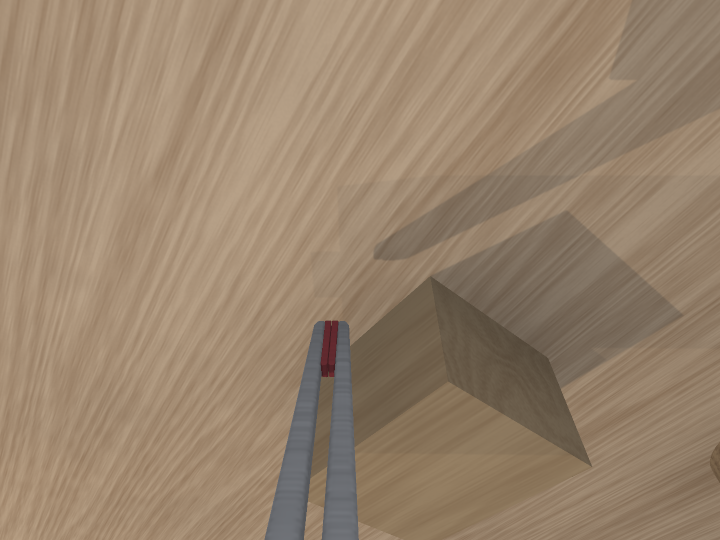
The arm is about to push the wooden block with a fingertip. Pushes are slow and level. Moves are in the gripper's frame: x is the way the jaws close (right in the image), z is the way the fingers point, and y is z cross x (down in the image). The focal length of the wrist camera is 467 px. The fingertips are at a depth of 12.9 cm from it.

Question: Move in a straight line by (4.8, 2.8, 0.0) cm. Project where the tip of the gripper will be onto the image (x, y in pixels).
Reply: (490, 393)

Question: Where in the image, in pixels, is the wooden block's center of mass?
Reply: (427, 421)

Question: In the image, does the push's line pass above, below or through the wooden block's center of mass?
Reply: Above it

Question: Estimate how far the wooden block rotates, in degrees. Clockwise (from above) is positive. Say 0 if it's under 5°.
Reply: 39
